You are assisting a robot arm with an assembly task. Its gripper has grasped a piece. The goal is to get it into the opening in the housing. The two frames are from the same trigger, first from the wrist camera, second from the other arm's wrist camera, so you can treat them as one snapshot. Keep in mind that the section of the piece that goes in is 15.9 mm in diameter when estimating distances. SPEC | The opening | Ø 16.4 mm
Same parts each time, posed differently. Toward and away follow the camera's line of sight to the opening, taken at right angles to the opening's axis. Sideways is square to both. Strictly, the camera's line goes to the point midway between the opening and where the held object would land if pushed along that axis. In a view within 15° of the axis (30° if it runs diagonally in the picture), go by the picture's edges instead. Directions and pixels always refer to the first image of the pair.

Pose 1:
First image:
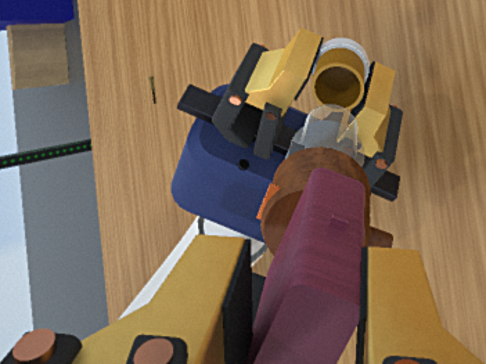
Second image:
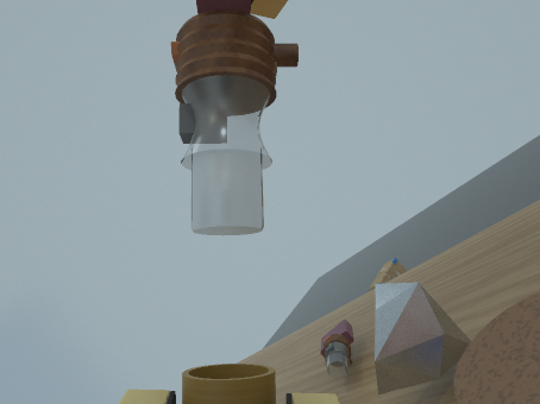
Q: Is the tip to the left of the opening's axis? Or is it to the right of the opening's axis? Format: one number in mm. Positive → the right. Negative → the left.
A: 0.0

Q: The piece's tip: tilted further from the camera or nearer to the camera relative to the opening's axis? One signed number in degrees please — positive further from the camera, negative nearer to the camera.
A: 0

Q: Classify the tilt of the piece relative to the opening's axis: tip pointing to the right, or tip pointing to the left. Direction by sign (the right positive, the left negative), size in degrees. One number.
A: 0

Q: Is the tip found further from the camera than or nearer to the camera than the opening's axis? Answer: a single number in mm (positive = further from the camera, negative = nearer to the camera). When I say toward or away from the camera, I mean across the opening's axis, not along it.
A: 0.1
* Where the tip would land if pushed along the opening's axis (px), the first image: (337, 88)

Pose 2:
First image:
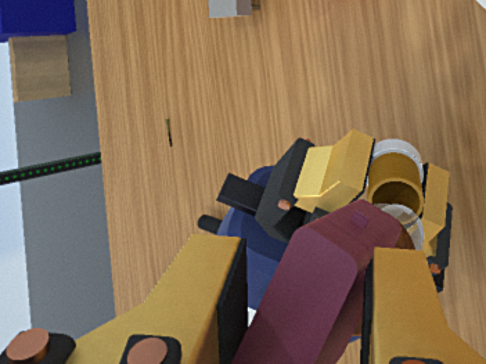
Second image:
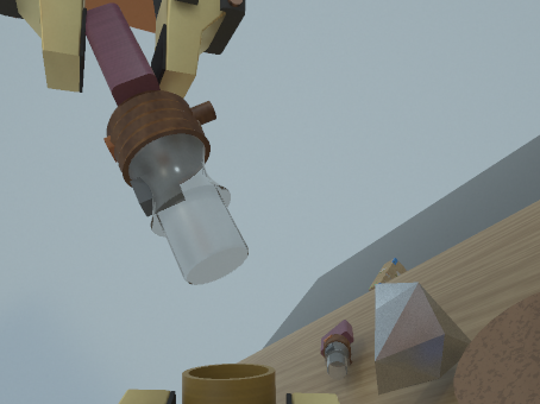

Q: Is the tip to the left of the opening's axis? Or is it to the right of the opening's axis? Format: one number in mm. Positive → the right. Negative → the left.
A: -0.1

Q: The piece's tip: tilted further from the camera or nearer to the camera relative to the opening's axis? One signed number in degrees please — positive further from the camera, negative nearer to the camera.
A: 28

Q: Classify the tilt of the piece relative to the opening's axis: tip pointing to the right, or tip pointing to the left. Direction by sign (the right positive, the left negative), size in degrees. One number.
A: 14

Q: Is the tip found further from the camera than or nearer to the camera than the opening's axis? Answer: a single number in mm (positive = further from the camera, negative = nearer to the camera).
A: -4.9
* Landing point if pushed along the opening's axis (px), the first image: (394, 189)

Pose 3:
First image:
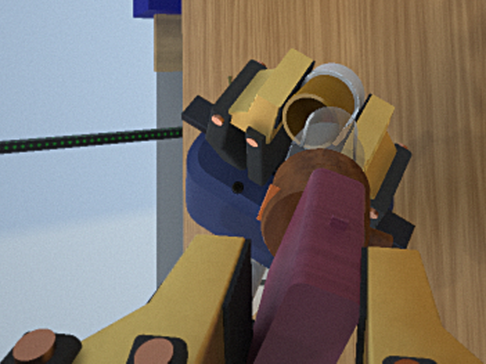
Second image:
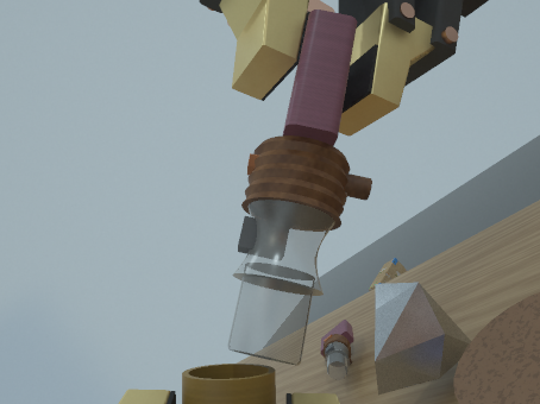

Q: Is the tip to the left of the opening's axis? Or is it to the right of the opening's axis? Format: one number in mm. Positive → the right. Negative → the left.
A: 6.5

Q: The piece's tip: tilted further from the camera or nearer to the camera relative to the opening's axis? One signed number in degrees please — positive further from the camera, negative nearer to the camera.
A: 8

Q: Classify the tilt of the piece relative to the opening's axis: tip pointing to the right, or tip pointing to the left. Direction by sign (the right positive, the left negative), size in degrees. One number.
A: -12
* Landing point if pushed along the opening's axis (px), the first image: (333, 126)

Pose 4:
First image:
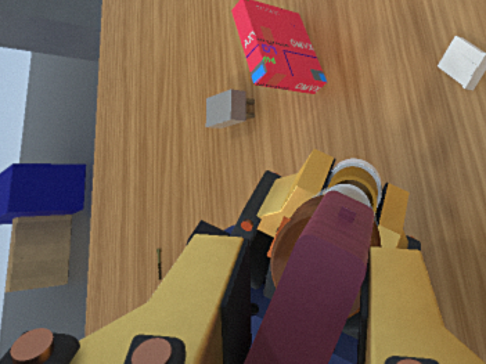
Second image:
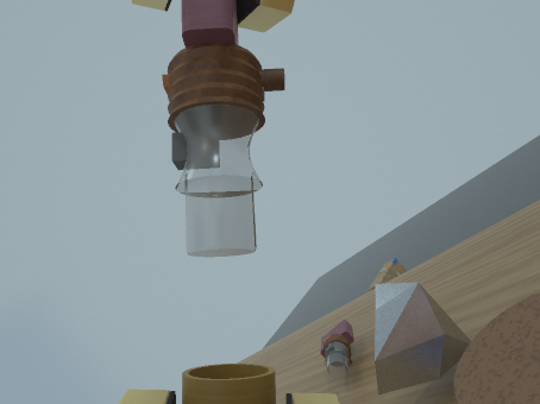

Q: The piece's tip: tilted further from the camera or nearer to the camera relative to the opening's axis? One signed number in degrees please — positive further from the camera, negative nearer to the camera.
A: 2

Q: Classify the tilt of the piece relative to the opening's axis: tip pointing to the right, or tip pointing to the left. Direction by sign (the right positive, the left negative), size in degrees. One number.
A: 2

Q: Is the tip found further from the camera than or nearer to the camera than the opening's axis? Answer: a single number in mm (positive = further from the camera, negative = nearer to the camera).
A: -4.7
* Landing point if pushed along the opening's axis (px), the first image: (350, 189)

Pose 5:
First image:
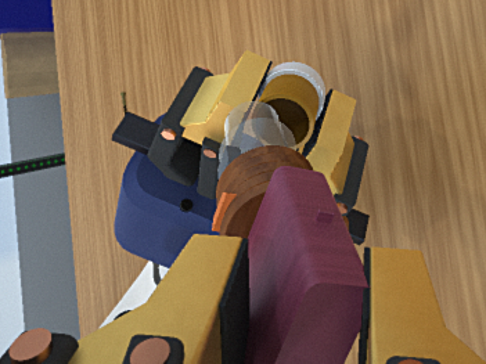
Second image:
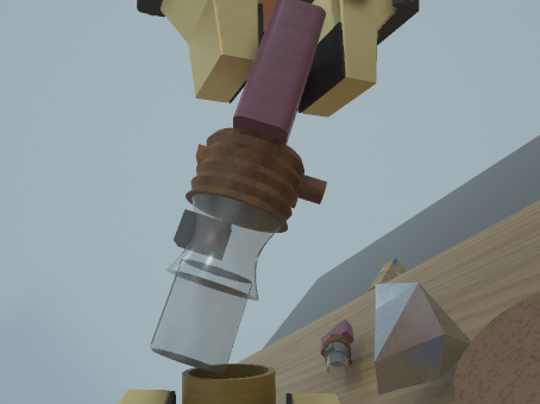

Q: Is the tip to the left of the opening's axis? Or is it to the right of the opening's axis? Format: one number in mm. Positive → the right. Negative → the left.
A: -8.2

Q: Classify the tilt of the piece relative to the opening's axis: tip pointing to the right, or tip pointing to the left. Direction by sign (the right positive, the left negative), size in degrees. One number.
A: -19
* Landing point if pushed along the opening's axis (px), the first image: (253, 120)
